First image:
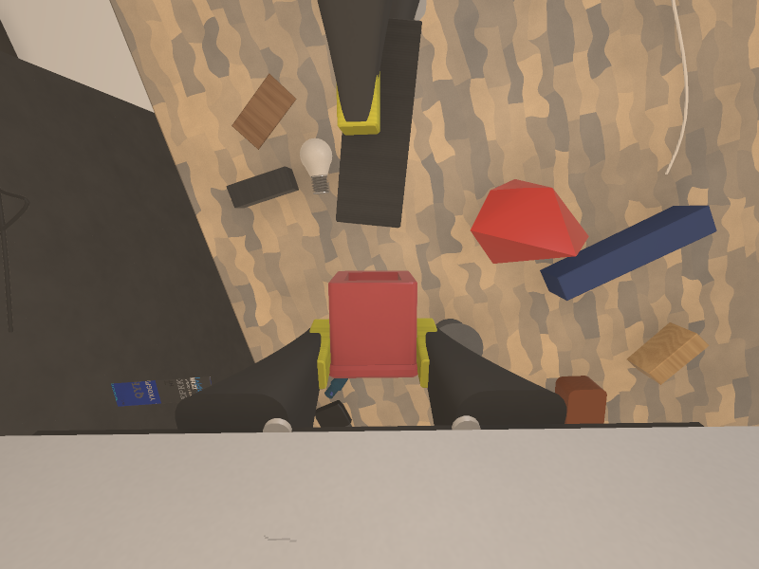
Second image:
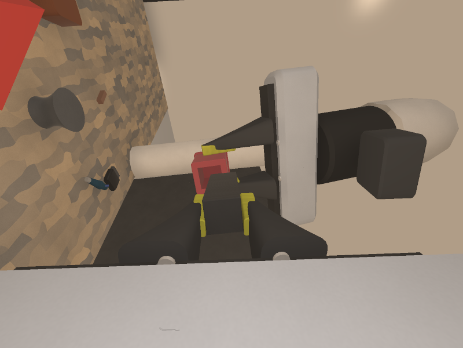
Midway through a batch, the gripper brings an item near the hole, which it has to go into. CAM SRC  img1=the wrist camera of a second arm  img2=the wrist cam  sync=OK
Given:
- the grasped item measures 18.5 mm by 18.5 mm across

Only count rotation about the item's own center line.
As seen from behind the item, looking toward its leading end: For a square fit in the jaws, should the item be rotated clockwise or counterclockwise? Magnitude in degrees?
Clockwise, 5°

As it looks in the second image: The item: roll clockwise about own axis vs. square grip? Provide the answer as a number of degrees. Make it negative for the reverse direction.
-5

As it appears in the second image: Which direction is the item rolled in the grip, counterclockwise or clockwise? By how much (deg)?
Counterclockwise, 5°

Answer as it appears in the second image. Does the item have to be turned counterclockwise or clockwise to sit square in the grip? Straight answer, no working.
Clockwise
